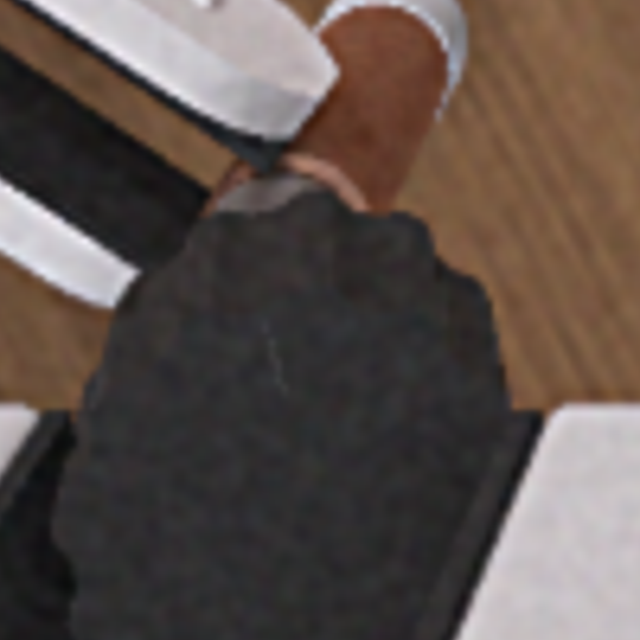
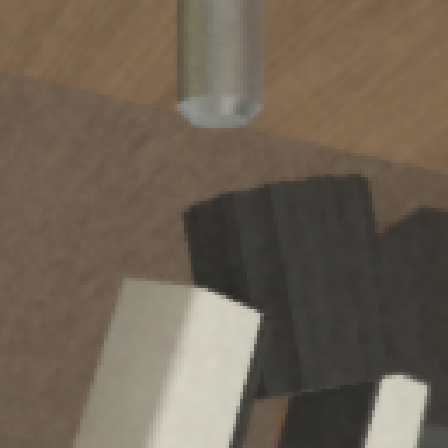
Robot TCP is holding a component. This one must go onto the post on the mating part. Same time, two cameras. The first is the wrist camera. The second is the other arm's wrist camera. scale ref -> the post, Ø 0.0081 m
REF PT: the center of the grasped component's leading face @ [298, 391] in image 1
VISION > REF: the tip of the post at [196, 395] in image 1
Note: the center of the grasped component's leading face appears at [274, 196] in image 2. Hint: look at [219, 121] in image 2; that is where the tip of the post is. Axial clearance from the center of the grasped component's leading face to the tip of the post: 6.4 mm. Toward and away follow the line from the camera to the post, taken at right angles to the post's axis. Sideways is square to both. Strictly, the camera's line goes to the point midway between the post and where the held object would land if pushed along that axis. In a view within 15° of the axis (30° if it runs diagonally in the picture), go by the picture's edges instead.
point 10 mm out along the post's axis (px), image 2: [219, 227]
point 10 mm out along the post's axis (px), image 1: [150, 479]
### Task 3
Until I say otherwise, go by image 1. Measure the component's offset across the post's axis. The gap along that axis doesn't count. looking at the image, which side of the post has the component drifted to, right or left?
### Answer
right
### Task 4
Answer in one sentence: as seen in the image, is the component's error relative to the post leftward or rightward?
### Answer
Its error is rightward.
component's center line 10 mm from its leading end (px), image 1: [296, 453]
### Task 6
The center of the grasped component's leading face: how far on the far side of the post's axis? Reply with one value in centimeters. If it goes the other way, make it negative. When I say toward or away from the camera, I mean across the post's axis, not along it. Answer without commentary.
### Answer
-0.47
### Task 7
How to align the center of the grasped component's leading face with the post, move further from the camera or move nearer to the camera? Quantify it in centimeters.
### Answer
further, 0.47 cm
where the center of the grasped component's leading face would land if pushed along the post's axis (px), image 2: [274, 130]
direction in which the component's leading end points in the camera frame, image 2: [-0.18, -0.98, -0.09]
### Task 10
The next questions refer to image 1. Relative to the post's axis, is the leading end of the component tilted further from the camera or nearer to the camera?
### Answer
further
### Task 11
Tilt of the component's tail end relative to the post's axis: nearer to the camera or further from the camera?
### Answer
nearer
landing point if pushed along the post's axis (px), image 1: [321, 342]
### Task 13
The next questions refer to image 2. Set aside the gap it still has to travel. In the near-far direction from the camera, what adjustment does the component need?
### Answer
Move it nearer the camera.
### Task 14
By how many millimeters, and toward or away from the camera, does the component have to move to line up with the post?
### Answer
3.3 mm toward the camera.
